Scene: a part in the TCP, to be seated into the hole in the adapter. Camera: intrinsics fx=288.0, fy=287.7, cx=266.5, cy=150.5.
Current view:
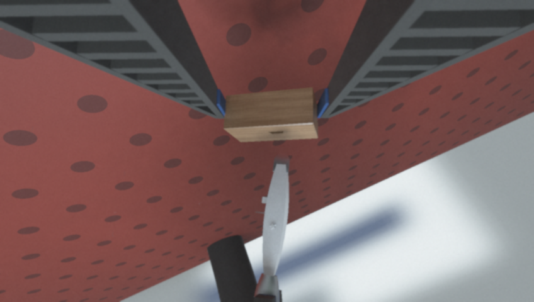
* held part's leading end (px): [283, 152]
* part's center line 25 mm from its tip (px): [276, 215]
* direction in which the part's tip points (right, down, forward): [0.12, -0.97, 0.20]
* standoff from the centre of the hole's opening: 11.2 mm
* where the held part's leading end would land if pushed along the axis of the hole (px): [283, 126]

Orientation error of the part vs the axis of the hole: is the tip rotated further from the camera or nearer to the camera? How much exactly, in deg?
2° nearer

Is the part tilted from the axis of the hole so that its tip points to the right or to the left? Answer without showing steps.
right

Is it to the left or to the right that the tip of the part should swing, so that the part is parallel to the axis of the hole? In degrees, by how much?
6° left

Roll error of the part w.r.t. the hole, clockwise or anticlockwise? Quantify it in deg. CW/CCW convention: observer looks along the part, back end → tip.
Unclear from this view: somewhere between 5° clockwise and 25° anticlockwise. I'd look again from closer, or from another side.

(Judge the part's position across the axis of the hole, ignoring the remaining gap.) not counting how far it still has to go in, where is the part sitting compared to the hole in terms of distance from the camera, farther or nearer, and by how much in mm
nearer, 8.6 mm
